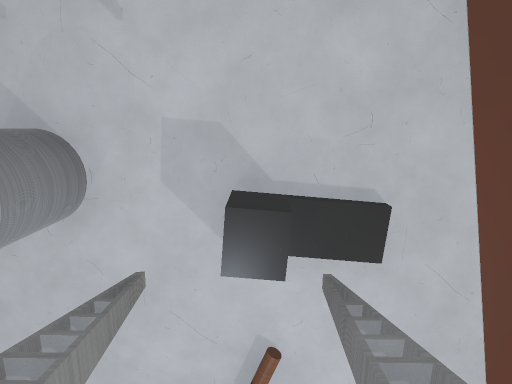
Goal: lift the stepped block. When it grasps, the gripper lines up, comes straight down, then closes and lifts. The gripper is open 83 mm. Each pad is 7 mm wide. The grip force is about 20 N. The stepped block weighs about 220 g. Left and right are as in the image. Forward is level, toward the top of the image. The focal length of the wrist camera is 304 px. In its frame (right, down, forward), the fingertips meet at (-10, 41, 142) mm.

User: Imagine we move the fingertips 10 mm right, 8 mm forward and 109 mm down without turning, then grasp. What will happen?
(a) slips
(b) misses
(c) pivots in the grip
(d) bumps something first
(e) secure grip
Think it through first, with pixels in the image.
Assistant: Open fingertips: (205, 205) and (307, 206)
Their height above the table: 37 mm
Way in: clear.
The fingers overlap it by 26 mm from their tips.
Width at the pads: 49 mm
Once gripped, the pads press on it head-on.
Weight: about 220 g
Center of mass: (280, 230), 30 mm horizontally from the middle of where it's gripped
The pads can hold that.
Answer: e
